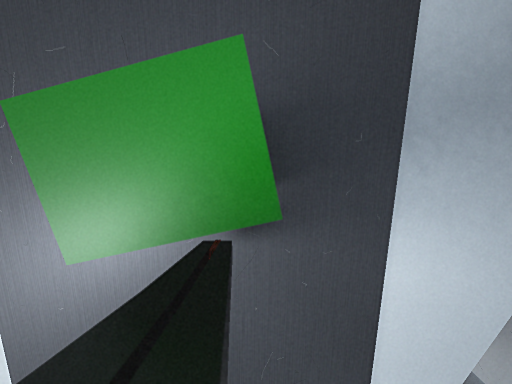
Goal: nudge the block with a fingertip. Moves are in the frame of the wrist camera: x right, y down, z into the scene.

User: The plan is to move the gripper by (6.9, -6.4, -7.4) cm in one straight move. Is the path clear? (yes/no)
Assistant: no
